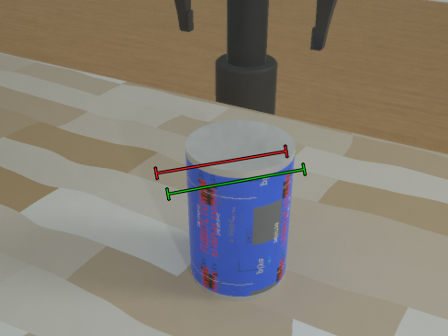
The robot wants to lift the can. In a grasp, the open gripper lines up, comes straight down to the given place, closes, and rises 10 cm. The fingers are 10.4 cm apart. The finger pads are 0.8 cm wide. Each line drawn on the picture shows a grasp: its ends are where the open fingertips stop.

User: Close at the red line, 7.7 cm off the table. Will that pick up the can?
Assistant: No.
